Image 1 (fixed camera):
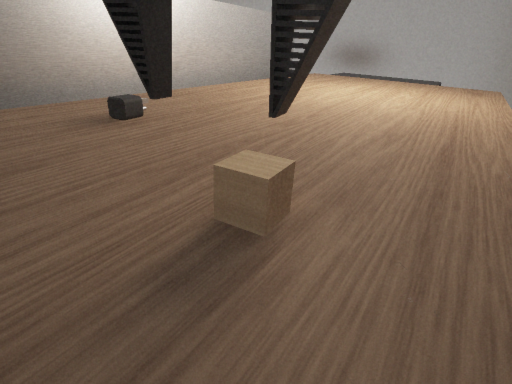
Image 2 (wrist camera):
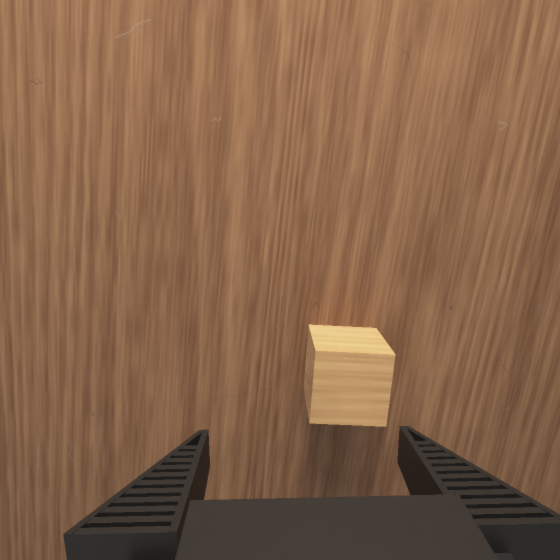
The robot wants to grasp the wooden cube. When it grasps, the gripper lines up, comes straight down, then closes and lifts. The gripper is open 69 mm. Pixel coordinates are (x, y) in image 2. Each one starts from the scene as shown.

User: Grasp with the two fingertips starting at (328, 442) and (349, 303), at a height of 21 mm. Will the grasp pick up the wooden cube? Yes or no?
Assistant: Yes

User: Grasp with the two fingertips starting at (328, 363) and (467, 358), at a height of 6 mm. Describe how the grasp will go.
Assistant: A finger hits the wooden cube on the way in.

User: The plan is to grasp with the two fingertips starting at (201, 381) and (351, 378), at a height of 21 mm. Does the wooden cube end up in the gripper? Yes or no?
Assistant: No

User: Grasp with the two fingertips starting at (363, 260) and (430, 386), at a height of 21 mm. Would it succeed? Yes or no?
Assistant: No

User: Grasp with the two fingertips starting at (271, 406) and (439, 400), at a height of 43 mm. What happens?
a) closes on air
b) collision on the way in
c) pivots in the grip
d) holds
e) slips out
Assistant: a

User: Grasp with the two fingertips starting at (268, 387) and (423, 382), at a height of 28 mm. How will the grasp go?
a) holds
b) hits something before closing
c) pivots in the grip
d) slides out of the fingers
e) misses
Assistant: a

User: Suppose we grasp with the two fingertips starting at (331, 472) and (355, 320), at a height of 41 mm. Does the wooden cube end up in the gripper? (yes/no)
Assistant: no

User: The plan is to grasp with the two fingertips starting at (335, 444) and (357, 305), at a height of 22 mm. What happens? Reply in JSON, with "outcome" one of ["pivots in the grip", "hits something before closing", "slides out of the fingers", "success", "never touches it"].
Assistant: {"outcome": "success"}

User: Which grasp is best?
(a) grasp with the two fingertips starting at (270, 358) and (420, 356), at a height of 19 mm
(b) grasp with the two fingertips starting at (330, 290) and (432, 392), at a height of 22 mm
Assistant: (a)

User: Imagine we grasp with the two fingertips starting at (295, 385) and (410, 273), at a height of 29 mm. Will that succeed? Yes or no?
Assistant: No

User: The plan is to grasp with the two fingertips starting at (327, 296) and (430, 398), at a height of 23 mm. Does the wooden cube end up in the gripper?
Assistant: No.
